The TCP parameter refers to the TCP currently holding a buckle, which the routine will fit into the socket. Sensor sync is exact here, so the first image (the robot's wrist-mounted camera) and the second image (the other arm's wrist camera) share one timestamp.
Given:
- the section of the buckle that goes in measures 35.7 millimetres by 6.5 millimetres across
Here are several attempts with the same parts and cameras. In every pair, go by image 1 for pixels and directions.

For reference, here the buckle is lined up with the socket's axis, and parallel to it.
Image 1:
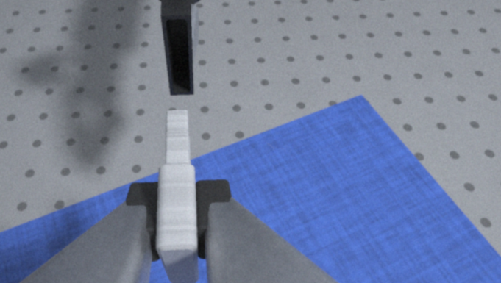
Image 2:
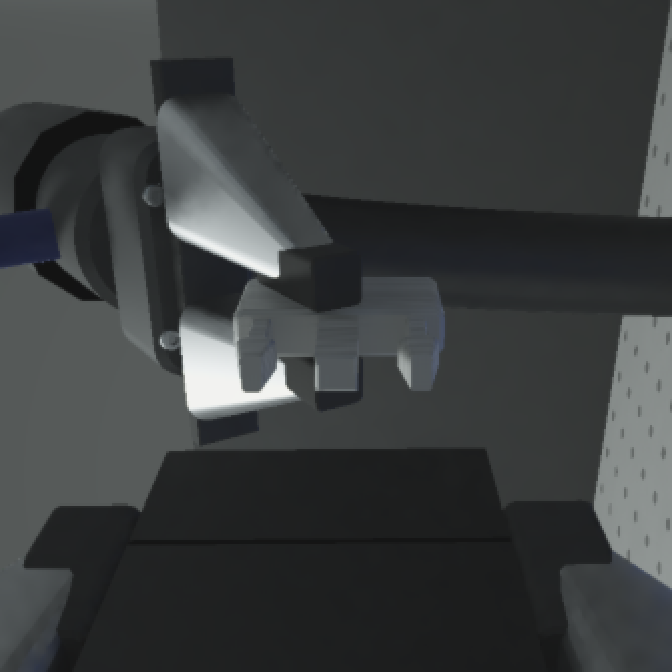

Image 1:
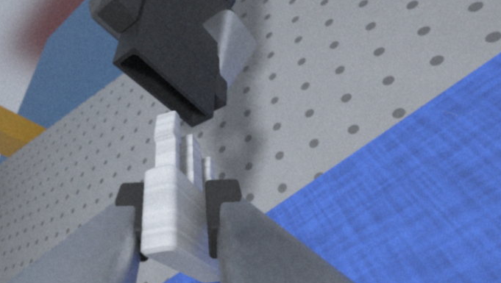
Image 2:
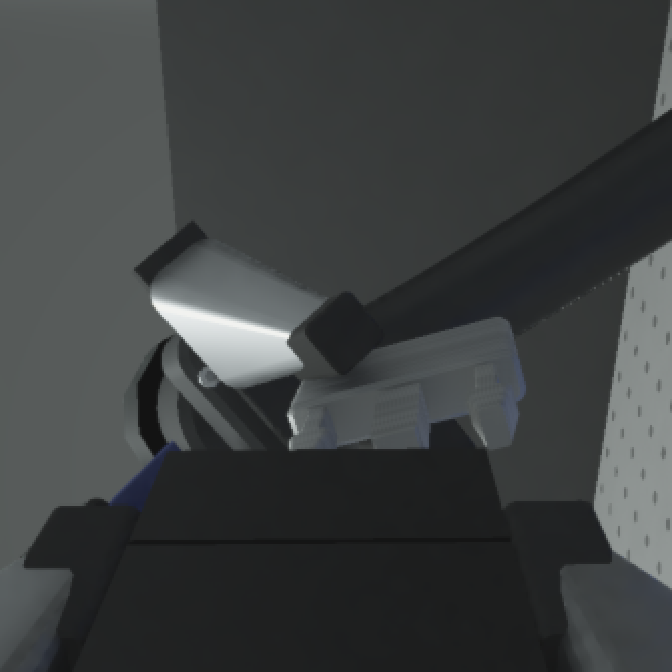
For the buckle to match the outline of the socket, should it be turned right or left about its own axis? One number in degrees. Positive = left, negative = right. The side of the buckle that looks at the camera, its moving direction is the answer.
+16
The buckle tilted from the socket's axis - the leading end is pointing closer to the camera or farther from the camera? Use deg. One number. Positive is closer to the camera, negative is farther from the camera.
0
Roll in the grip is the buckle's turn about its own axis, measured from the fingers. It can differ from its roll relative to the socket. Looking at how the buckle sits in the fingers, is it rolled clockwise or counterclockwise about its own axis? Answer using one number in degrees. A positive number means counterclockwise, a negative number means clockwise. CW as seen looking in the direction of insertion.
+23
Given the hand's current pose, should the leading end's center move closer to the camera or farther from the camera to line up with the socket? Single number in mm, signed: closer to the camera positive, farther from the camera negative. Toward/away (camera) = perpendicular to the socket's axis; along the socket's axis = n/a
+4.3
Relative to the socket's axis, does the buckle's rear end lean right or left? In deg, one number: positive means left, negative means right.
-6
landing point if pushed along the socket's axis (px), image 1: (191, 104)

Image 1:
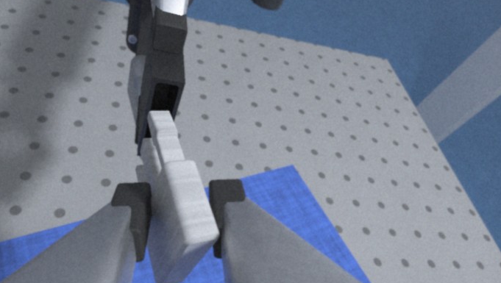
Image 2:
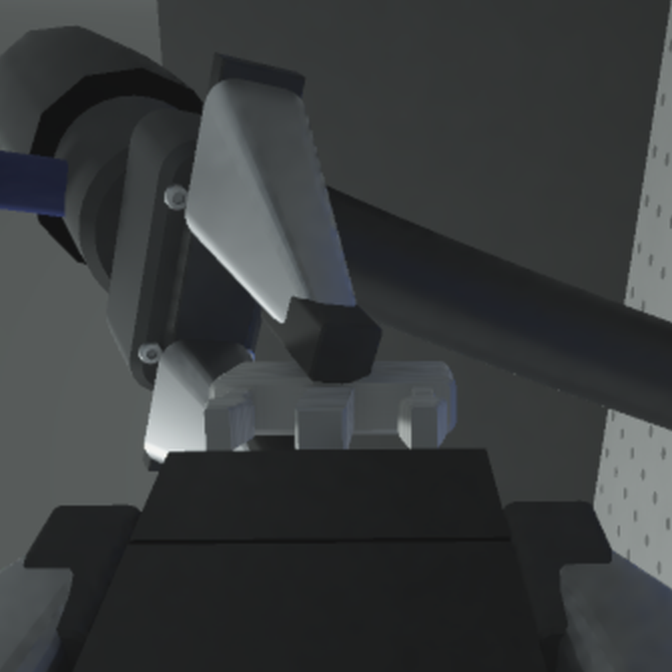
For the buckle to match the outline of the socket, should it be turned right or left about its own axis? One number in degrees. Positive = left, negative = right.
0
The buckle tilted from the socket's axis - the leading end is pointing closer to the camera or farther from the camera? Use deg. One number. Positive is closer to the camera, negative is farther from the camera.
+5
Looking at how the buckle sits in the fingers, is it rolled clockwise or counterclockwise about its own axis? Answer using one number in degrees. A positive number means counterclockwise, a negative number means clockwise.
-17
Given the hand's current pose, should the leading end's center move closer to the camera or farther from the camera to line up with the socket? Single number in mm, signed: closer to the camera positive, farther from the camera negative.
-1.8
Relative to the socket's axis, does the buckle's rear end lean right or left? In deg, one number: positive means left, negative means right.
-14
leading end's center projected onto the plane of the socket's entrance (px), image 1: (151, 119)

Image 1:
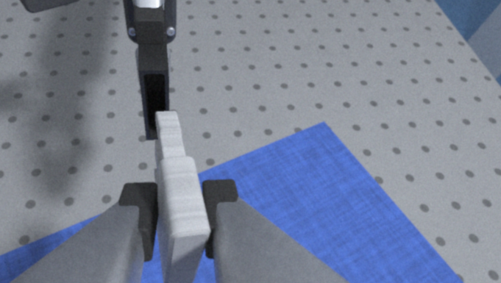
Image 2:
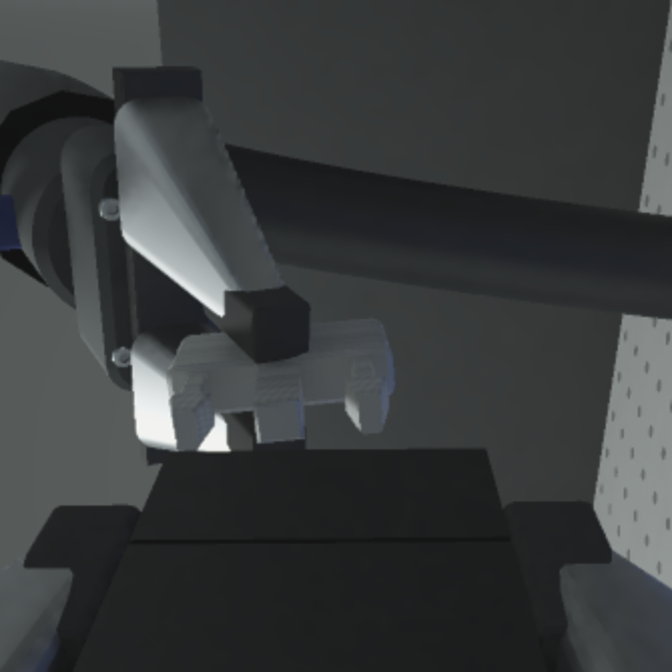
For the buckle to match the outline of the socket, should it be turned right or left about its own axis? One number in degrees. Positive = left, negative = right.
+4
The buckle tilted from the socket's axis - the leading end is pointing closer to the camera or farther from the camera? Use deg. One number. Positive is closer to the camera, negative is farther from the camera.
-3
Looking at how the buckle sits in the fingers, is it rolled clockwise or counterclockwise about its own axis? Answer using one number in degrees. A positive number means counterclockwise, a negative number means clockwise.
-8
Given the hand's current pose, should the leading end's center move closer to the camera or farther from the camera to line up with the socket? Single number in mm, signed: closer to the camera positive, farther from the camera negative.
-8.6
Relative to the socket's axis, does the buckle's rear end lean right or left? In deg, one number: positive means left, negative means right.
-5
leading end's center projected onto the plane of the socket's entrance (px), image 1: (161, 93)

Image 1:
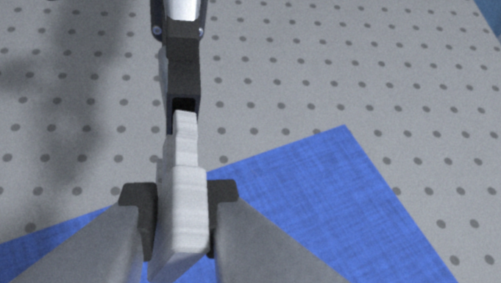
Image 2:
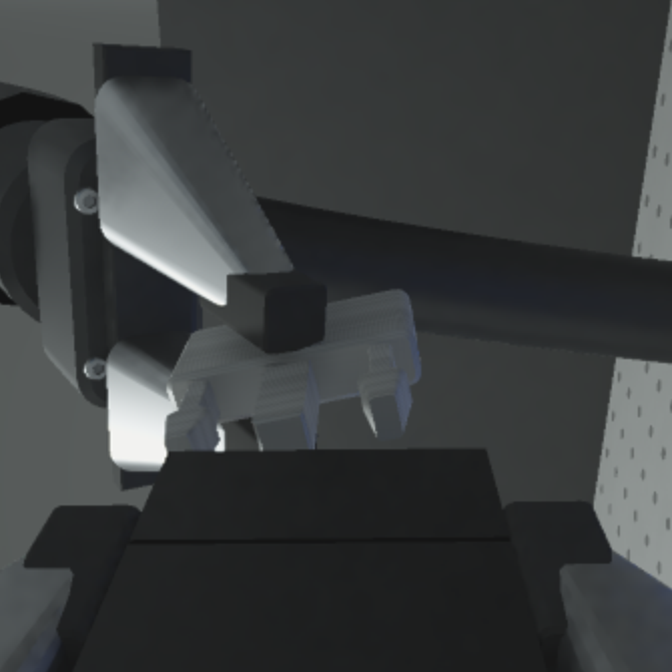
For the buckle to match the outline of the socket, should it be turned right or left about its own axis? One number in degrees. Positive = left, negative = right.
+12
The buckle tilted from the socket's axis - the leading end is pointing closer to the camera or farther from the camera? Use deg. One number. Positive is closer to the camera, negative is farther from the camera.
0
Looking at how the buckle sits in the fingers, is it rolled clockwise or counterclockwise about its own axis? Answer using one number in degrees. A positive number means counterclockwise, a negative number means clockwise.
-17
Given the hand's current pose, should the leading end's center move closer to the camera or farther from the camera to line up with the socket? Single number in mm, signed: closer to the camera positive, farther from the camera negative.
-6.4
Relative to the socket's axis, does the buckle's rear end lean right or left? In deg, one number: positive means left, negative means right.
0
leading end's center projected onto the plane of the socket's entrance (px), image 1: (174, 120)

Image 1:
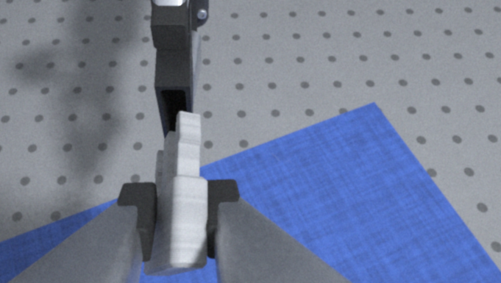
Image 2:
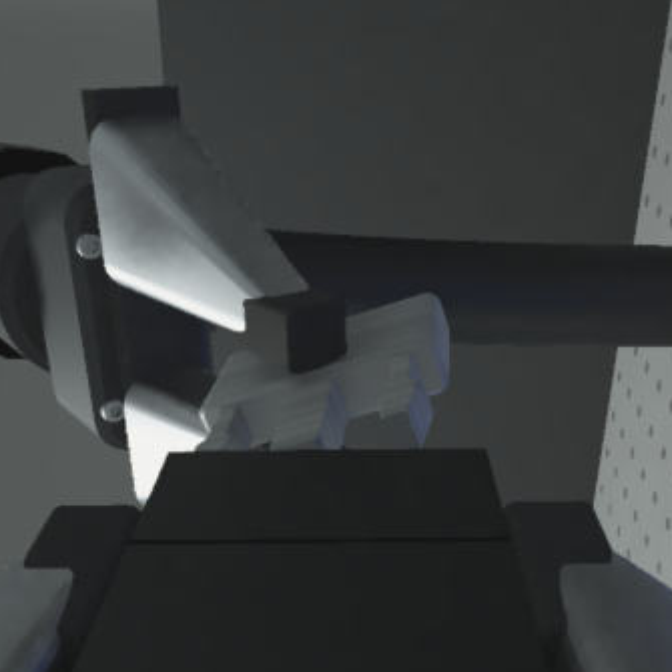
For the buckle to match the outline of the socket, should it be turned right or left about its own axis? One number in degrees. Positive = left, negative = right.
+19
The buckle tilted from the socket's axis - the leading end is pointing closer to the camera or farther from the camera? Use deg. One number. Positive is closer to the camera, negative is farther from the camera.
+5
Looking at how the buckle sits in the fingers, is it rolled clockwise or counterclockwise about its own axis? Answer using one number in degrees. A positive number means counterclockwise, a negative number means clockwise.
-19
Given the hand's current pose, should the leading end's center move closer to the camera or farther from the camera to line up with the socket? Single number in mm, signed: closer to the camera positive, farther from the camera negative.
-3.8
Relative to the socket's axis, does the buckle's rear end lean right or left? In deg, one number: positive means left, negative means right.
+1
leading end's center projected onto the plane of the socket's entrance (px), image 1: (176, 117)
